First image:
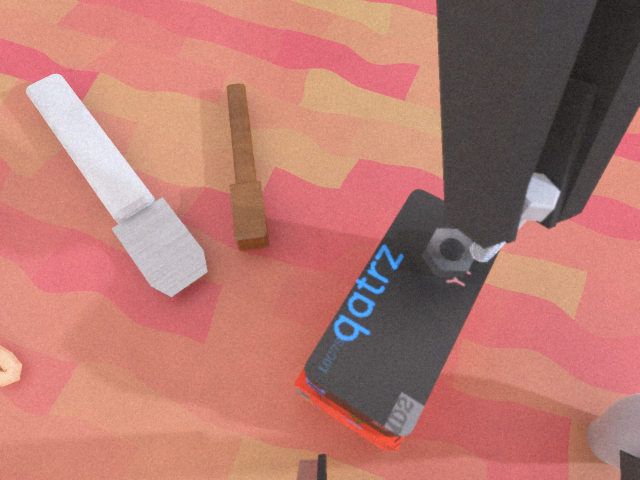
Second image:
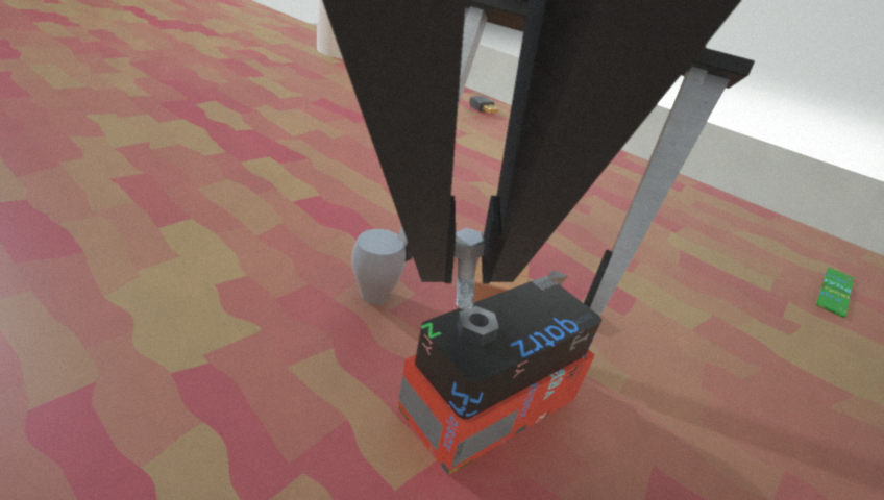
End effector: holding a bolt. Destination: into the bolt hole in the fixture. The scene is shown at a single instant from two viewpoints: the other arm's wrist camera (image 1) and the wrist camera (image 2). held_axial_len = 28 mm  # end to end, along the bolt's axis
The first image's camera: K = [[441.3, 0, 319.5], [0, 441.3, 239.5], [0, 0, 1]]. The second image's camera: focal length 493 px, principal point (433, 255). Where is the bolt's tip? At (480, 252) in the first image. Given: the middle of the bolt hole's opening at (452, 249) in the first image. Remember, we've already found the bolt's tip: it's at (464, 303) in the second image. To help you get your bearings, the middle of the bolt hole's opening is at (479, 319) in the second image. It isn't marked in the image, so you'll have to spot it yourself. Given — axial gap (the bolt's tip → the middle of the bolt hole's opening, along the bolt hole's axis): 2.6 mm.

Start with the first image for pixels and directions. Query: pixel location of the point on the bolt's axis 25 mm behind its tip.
(530, 195)
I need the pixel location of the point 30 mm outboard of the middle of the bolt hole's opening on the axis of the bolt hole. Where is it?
(493, 191)
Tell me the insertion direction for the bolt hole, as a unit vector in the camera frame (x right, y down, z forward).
[-0.02, 0.42, 0.91]
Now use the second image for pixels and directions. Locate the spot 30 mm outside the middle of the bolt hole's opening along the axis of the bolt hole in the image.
(498, 245)
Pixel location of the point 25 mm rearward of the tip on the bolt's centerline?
(467, 244)
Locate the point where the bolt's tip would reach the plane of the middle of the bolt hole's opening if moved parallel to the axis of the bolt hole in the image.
(463, 309)
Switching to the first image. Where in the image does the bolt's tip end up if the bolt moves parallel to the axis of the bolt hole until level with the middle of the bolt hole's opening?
(476, 256)
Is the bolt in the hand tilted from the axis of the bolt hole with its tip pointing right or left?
Left
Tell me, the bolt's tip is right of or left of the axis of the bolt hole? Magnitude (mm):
Right, 6 mm
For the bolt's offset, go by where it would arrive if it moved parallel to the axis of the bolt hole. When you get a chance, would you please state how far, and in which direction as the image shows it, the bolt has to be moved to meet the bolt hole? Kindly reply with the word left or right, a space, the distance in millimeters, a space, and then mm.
left 6 mm
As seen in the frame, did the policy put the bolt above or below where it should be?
Below
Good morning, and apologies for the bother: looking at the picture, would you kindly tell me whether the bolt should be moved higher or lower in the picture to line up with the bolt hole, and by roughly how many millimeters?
Higher, by 2 mm
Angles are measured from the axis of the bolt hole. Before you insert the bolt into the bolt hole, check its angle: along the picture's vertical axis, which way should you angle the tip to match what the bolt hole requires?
Up
